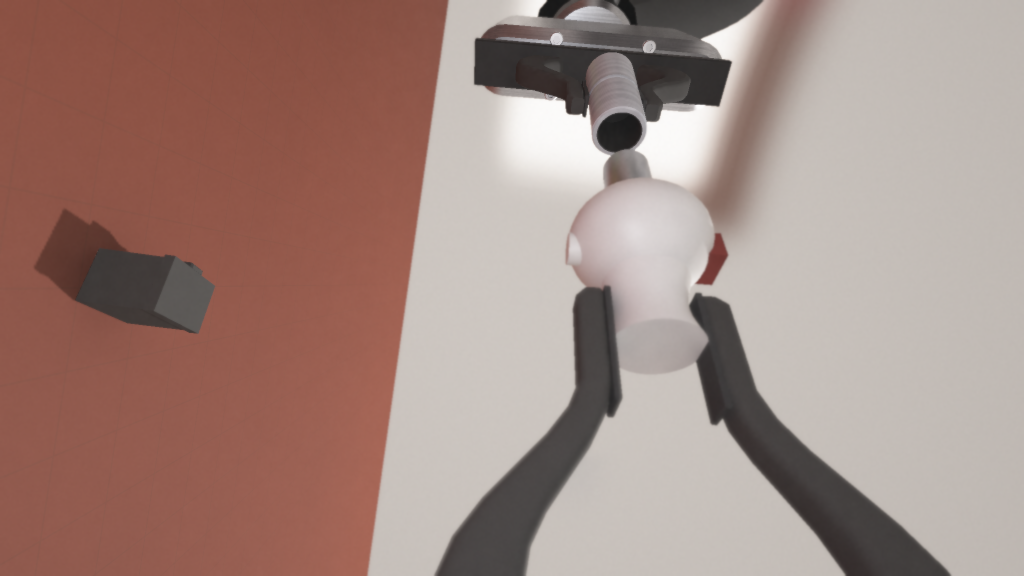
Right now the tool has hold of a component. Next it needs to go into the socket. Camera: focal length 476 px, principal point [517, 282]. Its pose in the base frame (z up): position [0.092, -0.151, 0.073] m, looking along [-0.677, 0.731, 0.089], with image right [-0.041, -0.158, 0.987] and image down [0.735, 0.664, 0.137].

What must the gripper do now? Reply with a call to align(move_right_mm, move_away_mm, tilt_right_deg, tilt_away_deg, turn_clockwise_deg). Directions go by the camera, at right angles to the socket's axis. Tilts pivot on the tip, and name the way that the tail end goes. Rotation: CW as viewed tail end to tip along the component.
align(0.0, 0.0, 0, 0, 0)
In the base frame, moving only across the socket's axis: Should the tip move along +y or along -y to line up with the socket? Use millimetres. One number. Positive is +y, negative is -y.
0
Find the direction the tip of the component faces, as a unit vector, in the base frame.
[-1.00, -0.01, 0.01]
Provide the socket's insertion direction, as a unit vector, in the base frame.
[-1.00, -0.01, 0.01]
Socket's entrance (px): [619, 133]
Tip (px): [625, 168]
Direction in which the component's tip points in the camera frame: [0.05, -0.74, 0.67]
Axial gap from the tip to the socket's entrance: 15 mm
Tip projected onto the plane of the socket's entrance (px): [619, 133]
